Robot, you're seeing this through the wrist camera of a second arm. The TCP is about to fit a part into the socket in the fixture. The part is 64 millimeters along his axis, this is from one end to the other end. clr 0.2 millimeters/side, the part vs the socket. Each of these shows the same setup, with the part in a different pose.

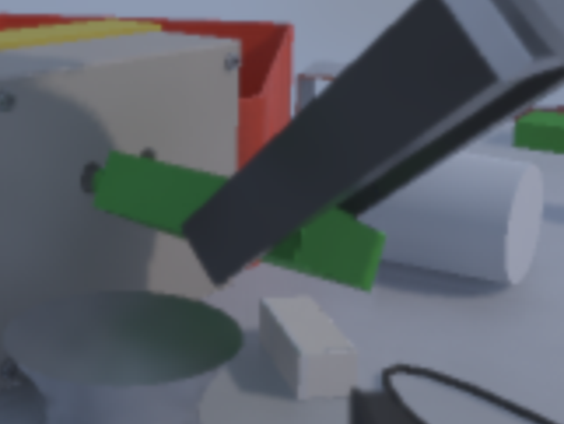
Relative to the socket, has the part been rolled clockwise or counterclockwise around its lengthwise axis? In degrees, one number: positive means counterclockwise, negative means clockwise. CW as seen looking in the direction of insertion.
-25

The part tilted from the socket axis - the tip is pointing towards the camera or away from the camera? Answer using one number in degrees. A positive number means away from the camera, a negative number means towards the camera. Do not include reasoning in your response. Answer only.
0

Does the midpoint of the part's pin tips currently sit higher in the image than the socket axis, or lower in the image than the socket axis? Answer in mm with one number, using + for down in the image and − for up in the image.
4.9
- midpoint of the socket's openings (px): (120, 170)

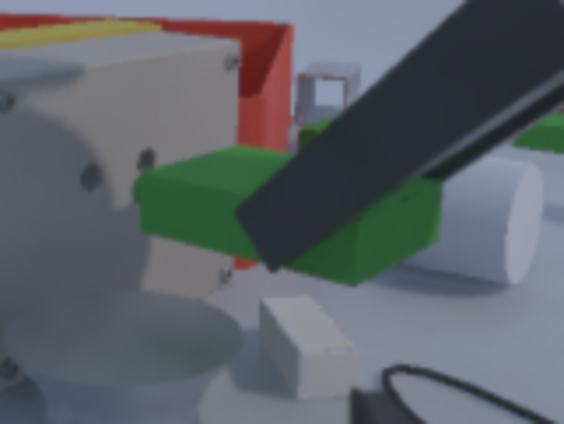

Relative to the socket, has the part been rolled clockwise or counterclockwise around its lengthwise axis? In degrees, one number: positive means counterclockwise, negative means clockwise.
0

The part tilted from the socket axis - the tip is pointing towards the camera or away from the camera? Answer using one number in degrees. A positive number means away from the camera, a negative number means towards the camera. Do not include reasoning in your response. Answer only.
0

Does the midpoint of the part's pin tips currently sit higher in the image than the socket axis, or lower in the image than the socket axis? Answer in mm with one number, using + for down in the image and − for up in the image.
0.0
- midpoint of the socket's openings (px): (120, 170)

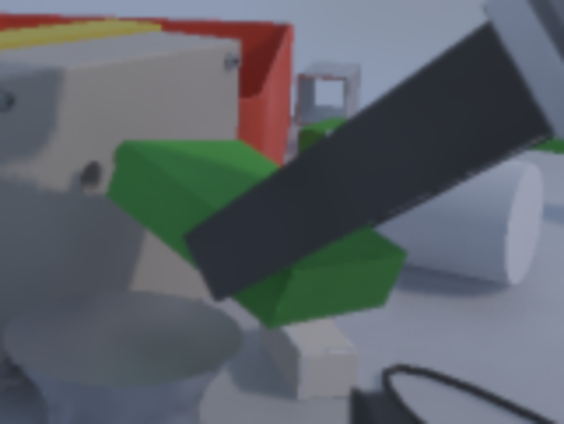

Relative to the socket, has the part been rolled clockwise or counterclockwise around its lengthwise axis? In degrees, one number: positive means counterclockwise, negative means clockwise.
-6

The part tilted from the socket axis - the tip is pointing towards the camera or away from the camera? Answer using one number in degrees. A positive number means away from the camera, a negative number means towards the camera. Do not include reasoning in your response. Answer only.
5

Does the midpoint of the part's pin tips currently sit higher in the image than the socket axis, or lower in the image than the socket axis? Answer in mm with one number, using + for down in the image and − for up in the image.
-6.4
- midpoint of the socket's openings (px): (120, 170)

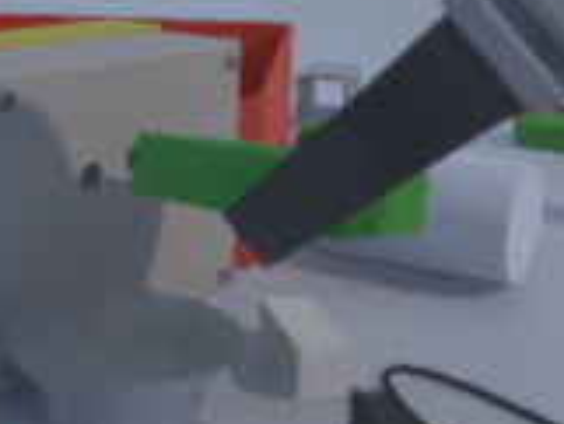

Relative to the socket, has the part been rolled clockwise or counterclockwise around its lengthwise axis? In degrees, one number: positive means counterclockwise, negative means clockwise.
-12

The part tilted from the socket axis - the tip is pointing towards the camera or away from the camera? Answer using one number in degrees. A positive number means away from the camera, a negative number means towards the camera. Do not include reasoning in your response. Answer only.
0

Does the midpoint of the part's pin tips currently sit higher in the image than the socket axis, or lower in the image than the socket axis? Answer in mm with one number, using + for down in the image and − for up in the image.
-5.0
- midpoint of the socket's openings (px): (120, 170)

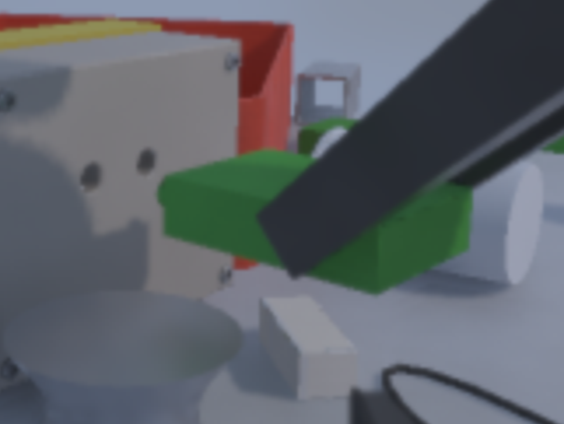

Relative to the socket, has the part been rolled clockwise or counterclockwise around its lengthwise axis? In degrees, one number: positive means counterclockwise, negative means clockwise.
0

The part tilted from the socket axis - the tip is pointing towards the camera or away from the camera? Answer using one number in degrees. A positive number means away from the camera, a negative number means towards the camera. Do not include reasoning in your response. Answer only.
3

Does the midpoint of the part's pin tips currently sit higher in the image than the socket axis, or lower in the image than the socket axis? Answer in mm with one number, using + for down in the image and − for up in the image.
-0.6
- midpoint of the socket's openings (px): (120, 170)

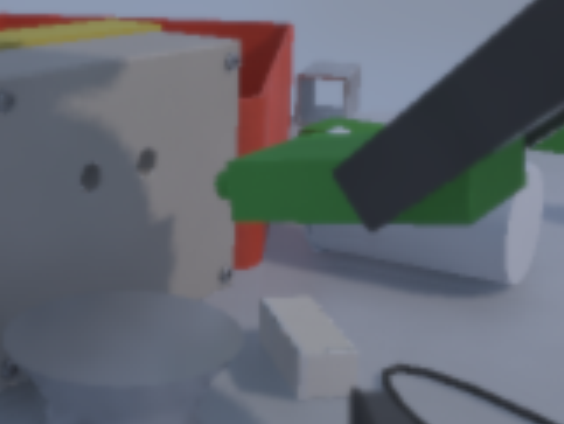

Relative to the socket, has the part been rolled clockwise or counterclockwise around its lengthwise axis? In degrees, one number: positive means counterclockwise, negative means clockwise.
0

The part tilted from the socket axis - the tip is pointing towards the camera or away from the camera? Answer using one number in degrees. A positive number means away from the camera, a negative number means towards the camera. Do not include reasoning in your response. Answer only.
-1

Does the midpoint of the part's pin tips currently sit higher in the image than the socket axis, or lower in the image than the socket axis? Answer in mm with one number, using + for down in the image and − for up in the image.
-5.0
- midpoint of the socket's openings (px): (120, 170)
